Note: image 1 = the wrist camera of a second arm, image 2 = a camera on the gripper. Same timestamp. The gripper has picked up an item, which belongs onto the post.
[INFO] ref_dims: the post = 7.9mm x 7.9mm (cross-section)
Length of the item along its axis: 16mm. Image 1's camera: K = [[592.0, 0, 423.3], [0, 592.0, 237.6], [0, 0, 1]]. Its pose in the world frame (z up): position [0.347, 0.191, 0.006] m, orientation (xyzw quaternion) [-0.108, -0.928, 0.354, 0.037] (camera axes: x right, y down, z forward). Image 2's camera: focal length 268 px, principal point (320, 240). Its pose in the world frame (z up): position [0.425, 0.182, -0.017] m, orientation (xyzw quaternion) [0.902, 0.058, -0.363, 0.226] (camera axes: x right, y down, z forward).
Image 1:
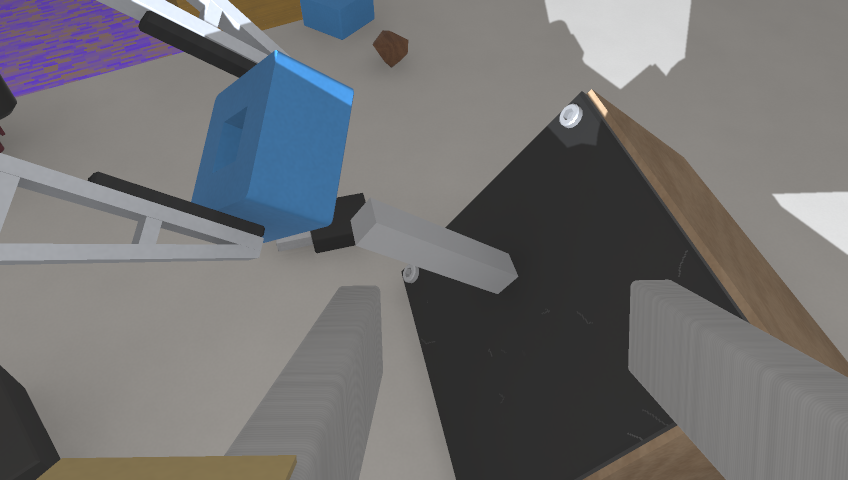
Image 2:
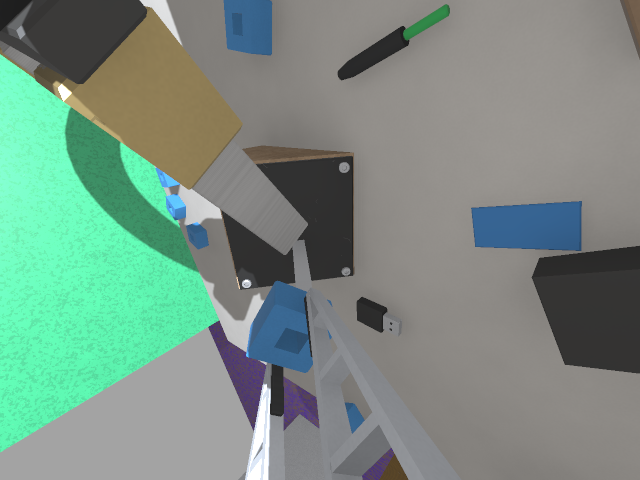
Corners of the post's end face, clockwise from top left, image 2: (295, 281), (311, 279), (312, 292), (296, 294)
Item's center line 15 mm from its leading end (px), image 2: (292, 339)

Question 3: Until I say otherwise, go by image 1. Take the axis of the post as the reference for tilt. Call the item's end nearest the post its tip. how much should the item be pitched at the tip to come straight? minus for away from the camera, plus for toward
+2°

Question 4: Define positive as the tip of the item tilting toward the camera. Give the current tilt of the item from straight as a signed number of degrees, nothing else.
-2
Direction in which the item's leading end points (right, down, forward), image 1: [0.75, 0.26, 0.61]

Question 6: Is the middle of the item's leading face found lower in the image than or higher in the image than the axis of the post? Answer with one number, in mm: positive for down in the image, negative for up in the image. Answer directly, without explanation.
-5.7

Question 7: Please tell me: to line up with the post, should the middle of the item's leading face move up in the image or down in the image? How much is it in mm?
Down, 5.7 mm

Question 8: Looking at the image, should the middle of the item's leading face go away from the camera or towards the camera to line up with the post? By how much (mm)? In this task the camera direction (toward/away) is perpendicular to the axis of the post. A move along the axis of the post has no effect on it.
Away, 4.3 mm

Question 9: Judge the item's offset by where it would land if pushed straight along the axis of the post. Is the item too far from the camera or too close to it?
Too close to the camera, by 4.3 mm.
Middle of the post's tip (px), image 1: (363, 221)
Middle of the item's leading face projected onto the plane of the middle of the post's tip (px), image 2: (289, 288)
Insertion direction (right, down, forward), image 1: [0.76, 0.29, 0.59]
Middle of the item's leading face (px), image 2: (290, 314)
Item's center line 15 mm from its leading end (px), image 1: (234, 142)
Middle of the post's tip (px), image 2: (304, 287)
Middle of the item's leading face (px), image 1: (306, 169)
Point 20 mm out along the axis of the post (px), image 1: (281, 190)
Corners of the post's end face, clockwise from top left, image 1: (370, 197), (376, 222), (355, 245), (350, 220)
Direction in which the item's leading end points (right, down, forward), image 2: [-0.13, -0.41, 0.90]
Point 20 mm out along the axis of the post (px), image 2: (307, 314)

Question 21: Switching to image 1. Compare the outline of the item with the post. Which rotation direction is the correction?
Counterclockwise

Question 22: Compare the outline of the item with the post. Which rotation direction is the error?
Clockwise
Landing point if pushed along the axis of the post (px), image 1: (382, 200)

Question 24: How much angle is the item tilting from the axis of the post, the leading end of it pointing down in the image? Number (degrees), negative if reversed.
-1
